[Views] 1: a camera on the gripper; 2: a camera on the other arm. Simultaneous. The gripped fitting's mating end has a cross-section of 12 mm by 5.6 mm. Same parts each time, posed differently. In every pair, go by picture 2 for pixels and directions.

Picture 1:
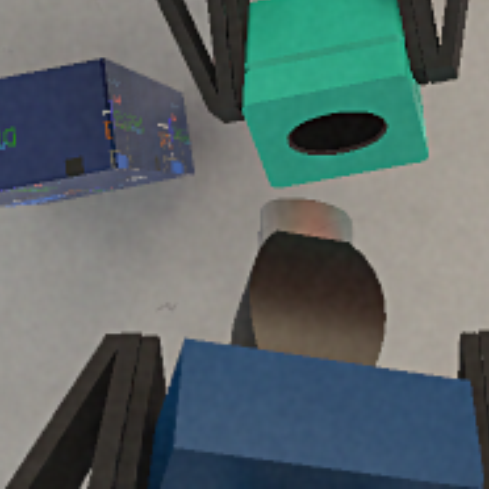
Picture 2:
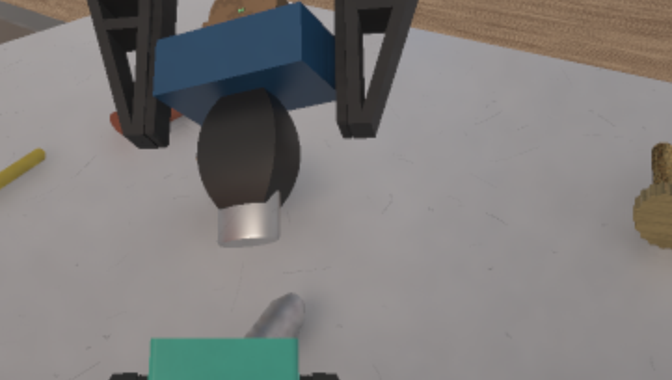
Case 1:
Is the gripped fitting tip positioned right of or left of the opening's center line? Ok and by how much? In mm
right, 3.5 mm
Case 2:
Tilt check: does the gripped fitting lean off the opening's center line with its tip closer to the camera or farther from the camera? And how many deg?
0 degrees
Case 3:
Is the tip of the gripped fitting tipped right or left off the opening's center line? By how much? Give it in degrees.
0 degrees
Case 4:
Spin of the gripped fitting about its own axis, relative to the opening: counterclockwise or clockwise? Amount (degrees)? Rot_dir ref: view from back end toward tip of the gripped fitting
clockwise, 29 degrees
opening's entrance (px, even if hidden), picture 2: (226,345)
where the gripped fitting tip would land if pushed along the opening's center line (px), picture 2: (247,342)
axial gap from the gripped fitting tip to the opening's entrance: 16.3 mm

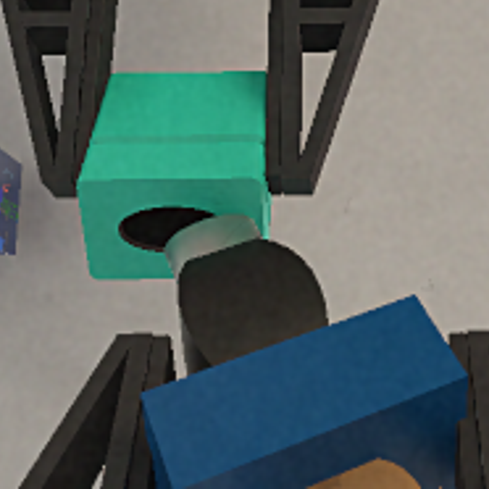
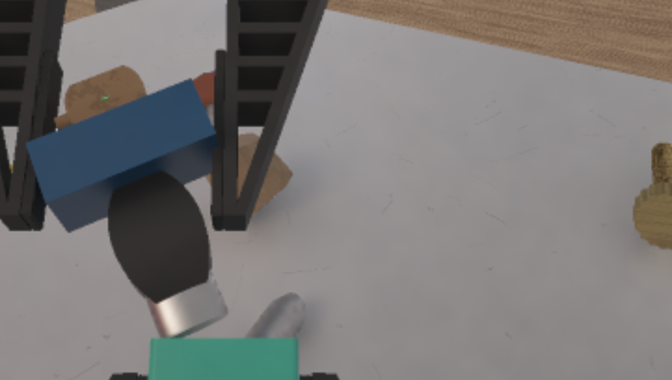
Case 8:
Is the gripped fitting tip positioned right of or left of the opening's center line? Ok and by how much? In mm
left, 5.0 mm
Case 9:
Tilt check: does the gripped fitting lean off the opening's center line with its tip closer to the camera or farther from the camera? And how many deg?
closer, 2 degrees
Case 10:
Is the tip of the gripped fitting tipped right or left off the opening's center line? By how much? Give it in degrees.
right, 24 degrees
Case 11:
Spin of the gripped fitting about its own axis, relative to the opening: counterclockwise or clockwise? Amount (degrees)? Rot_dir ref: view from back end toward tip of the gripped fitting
0 degrees
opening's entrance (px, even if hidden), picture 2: (226,345)
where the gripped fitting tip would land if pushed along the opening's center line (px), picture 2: (195,344)
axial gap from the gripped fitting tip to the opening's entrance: 2.4 mm

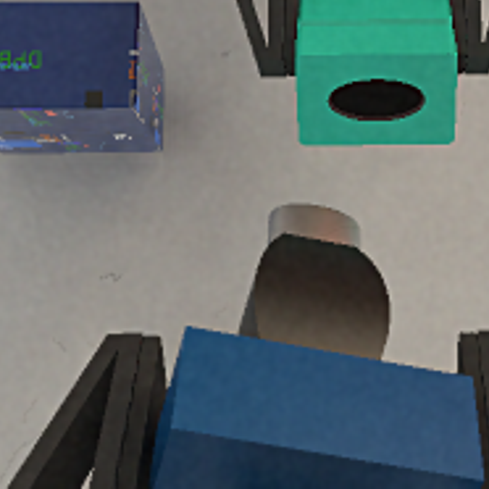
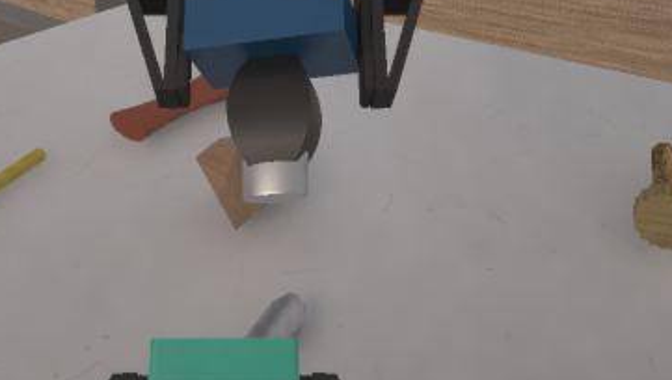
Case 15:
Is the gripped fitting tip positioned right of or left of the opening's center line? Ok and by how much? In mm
right, 8.4 mm
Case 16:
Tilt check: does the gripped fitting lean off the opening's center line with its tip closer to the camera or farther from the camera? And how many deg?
0 degrees
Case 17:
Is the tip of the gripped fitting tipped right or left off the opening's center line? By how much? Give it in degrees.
0 degrees
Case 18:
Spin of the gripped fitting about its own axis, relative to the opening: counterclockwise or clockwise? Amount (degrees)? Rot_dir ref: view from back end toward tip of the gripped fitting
clockwise, 15 degrees
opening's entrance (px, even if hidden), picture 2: (226,345)
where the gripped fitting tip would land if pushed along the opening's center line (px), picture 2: (277,344)
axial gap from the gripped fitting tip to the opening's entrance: 24.7 mm

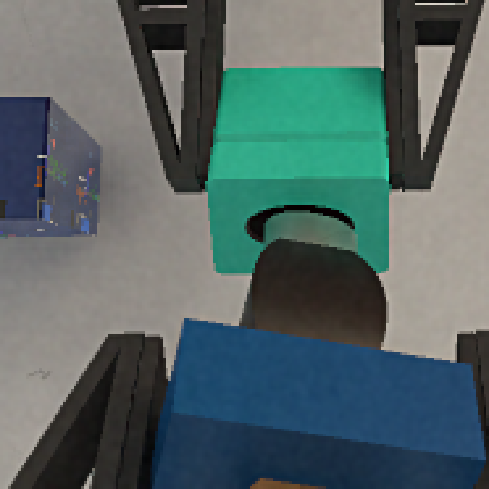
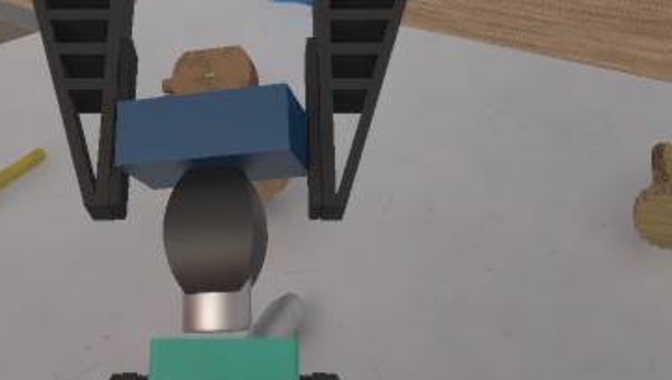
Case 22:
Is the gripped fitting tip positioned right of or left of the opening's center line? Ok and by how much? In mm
left, 1.6 mm
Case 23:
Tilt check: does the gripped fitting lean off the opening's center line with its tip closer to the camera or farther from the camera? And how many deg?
farther, 4 degrees
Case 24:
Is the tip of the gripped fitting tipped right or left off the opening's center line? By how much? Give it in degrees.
right, 2 degrees
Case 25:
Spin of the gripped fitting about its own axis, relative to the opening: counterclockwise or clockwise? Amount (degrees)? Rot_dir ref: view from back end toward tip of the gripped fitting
clockwise, 14 degrees
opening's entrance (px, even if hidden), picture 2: (226,345)
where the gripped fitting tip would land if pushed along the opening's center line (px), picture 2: (216,344)
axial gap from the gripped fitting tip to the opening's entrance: 2.0 mm
